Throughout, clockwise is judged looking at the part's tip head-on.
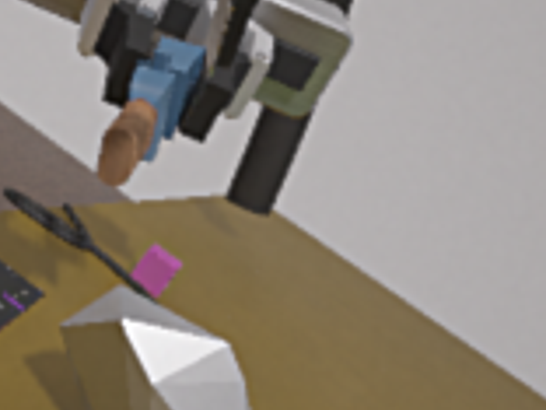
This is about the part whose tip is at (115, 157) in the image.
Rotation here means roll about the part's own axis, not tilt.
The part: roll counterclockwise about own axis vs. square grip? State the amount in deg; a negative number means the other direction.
13
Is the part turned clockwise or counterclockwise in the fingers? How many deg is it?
13° counterclockwise
